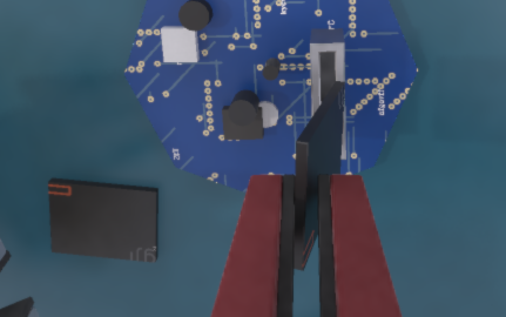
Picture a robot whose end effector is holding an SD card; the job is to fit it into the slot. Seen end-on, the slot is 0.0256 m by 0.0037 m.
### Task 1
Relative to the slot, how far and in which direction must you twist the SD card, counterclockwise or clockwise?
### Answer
Twist it 3.5° counterclockwise.
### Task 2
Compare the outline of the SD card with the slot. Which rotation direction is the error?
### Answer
Clockwise
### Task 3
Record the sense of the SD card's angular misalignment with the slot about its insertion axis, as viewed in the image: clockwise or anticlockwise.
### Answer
clockwise
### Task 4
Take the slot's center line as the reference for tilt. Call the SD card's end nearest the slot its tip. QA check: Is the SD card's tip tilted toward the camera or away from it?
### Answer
The tip is tilted 2.5° away from the camera.
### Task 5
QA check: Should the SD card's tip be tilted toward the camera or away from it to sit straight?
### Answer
The tip should be tilted 2.5° toward the camera.
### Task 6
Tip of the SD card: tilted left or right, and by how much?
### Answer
Right by 12.9°
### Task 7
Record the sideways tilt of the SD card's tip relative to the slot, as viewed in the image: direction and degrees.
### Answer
Right, 12.9°
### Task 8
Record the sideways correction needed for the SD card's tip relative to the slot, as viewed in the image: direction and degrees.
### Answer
Left, 12.9°
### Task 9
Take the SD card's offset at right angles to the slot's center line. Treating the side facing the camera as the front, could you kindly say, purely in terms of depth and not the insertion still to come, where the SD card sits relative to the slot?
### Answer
Behind it
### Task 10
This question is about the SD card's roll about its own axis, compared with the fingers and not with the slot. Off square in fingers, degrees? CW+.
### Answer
+2.1°
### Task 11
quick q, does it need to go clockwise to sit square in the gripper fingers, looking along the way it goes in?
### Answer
no
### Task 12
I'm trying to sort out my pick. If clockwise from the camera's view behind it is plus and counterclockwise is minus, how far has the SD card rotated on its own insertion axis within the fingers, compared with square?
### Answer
2.1°
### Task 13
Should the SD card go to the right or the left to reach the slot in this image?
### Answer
The left
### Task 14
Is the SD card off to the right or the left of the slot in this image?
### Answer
The right
